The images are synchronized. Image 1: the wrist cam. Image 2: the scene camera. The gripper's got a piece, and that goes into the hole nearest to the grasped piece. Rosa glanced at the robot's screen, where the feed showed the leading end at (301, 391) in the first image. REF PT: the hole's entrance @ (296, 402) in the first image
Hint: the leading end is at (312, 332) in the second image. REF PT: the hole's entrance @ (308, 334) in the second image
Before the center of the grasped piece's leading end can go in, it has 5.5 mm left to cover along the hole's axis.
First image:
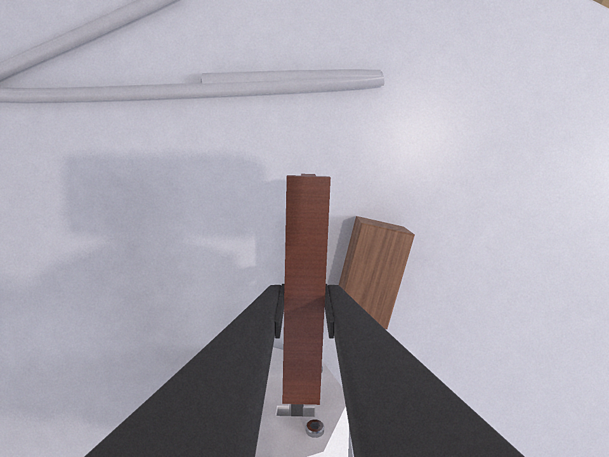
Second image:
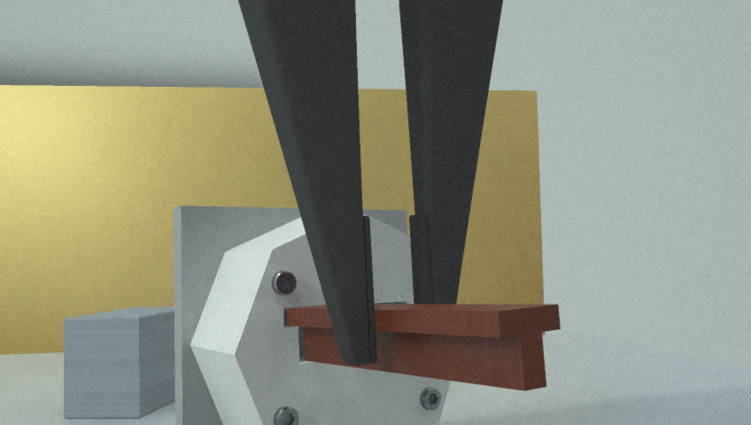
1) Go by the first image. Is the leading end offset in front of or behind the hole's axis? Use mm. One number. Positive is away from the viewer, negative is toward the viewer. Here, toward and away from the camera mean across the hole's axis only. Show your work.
The first image: leading end at (301, 391), hole at (296, 402)
The second image: leading end at (312, 332), hole at (308, 334)
Let g be the gap along the axis, d the offset away from the first image's camera, and s the offset to the right in the first image
s ≈ 1.8 mm
In the first image it looks 3.7 mm out along the axis: 0.79 g + 0.61 d = 3.7
In the second image it looks -0.6 mm across the axis (down is positive): 0.97 d + 0.24 s = -0.6
Solving: g = 5.5 mm, d = -1.1 mm
Final answer: -1.1

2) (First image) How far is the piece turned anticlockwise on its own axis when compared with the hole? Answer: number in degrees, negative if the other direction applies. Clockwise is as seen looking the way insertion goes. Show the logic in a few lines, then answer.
Across its leading end, its midline runs from (283, 390) to (319, 391)
Matched to the hole, that would run from (283, 390) to (319, 392)
So it's rolled about 2° anticlockwise
Final answer: 2

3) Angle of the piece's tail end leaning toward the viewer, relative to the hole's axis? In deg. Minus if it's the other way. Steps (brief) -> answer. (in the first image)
If it were straight, the piece would be seen about 54° from end-on
It's seen about 51° from end-on
Its tail end leans 54 - 51 = 3° toward the viewer, so its leading end points away from the viewer
Final answer: 3

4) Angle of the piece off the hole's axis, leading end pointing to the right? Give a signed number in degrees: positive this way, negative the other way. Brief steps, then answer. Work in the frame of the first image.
Leading end at (301, 391)
50 mm back along its center line: (305, 263)
If it were straight, that would be at (301, 262)
The difference has a component of 4.4 px to the right
At about 2.91 px/mm, that's 4.4 / 2.91 = 1.5 mm
Its tail end leans asin(1.5 / 50) = 2° that way, so its leading end points to the left
Final answer: -2
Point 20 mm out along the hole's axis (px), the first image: (296, 354)
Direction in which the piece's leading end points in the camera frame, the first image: [-0.03, 0.97, 0.22]
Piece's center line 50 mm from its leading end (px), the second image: (427, 340)
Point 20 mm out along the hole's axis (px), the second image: (349, 340)
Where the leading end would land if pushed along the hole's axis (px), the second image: (301, 331)
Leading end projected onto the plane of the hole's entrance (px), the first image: (301, 404)
